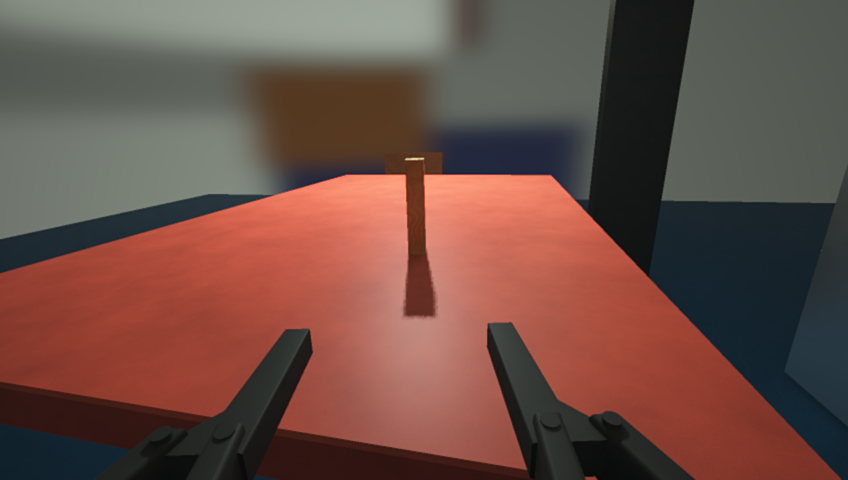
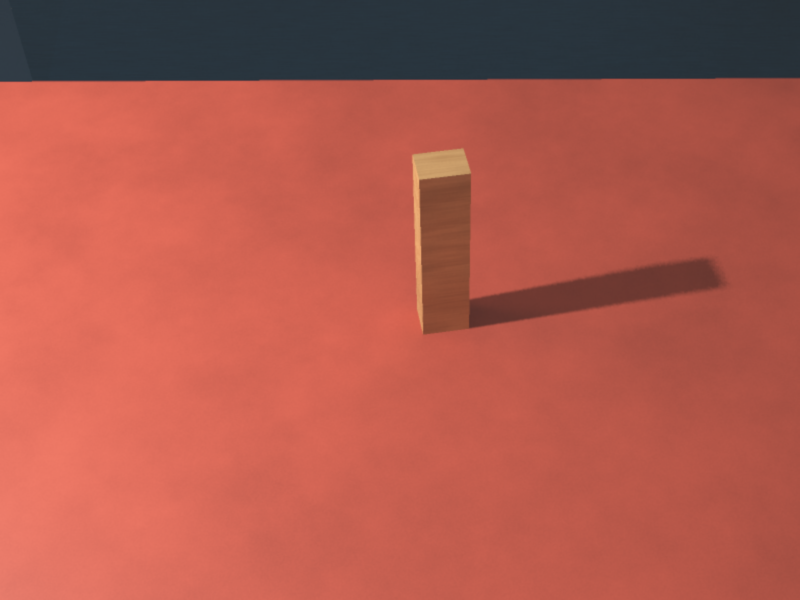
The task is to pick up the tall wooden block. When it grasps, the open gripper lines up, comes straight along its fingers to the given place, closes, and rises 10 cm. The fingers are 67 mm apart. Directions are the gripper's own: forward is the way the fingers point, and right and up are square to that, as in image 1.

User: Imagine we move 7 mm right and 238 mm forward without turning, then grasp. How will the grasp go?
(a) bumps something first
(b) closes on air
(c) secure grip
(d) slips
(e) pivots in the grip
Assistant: b

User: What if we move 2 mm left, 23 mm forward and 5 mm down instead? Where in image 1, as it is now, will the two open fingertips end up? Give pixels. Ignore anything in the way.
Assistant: (323, 322) and (472, 318)

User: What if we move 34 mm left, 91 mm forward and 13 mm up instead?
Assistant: (294, 242) and (403, 239)

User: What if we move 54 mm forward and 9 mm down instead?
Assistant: (341, 300) and (467, 296)

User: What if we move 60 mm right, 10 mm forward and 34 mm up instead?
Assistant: (465, 244) and (638, 239)

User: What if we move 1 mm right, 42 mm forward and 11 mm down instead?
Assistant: (339, 314) and (472, 310)

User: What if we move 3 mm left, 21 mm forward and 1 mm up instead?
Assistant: (318, 311) and (471, 307)
